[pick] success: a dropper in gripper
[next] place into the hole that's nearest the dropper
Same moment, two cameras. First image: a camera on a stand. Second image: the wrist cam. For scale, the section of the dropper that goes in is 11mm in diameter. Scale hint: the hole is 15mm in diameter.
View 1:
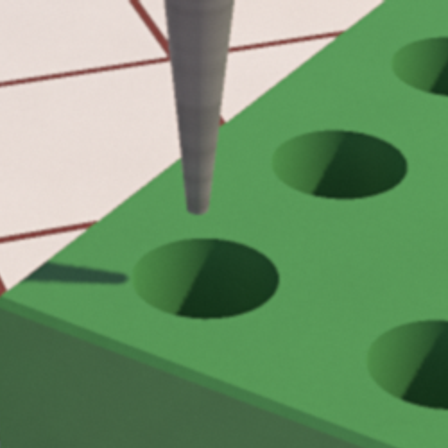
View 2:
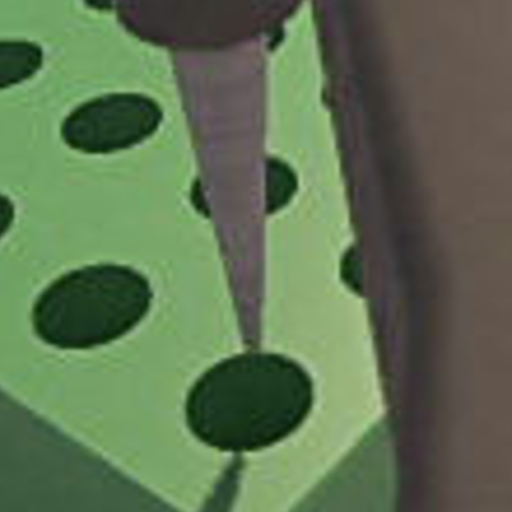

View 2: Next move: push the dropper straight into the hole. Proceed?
Yes. It's lined up and straight, so guide it straight in.
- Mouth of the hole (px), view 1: [205, 277]
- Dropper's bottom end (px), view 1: [197, 208]
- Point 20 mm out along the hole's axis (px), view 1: [207, 100]
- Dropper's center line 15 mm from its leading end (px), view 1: [198, 70]
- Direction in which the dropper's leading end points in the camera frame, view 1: [-0.03, 0.76, 0.64]
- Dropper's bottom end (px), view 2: [253, 346]
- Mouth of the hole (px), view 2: [249, 399]
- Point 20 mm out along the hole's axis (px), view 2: [232, 263]
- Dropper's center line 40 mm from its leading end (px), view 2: [217, 45]
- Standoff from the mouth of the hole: 9.0 mm
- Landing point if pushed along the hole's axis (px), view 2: [261, 406]
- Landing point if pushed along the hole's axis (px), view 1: [197, 285]
